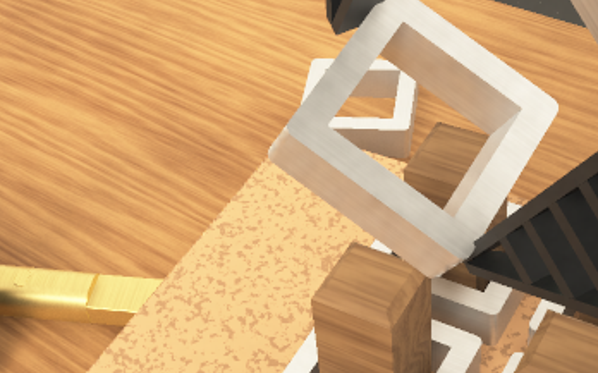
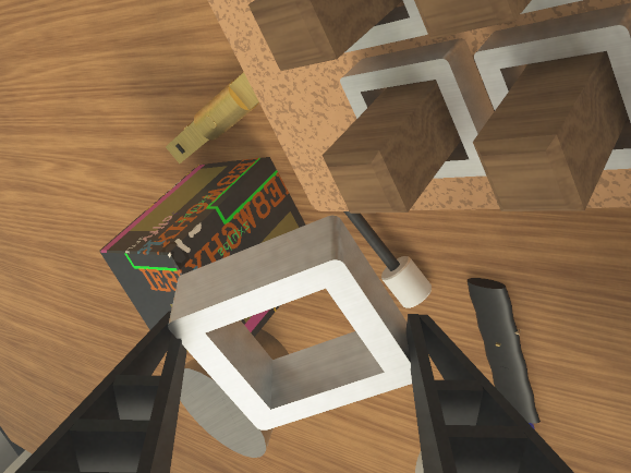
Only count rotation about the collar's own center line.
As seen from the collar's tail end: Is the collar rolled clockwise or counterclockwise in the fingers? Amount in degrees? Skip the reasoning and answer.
counterclockwise, 28°

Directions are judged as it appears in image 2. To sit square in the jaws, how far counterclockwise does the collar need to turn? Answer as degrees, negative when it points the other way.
-28

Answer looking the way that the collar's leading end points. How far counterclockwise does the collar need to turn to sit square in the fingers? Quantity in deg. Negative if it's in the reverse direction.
-28
